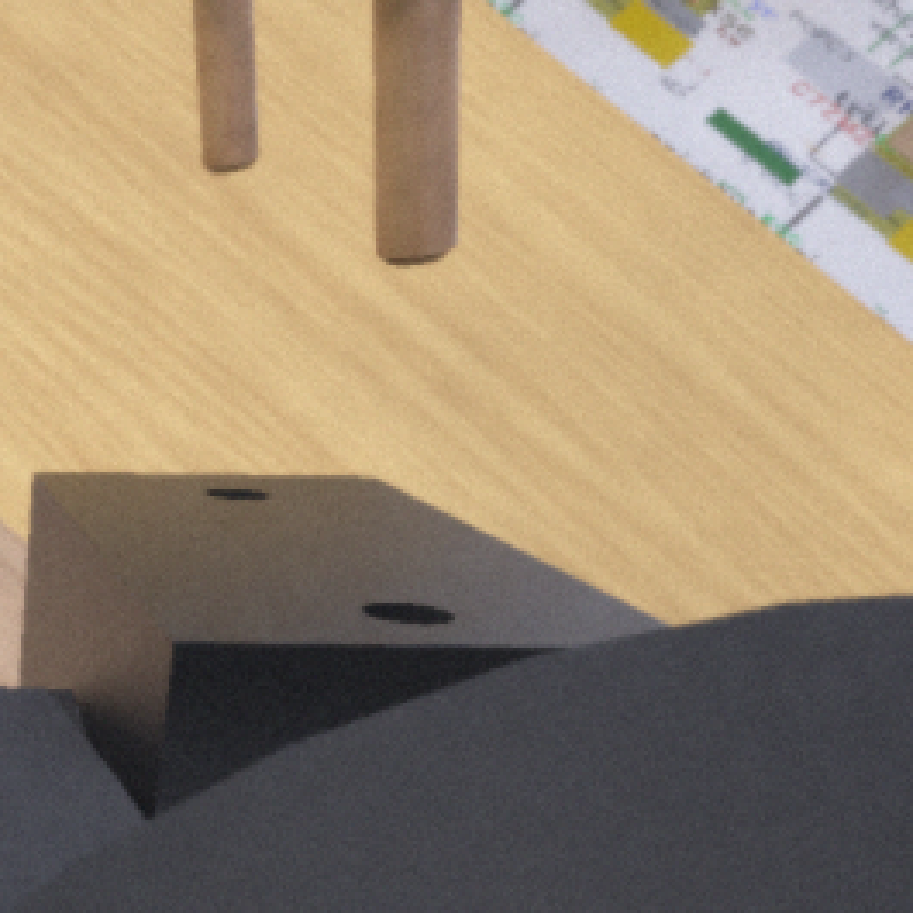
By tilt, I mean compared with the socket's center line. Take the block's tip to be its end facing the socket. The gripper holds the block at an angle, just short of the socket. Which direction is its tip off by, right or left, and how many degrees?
Right, 9 degrees
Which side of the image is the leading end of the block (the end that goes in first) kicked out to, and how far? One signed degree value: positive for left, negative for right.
-9°
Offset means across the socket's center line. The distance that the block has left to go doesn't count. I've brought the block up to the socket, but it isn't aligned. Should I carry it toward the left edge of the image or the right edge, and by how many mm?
The right edge, 2.9 mm
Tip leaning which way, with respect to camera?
Away from the camera.
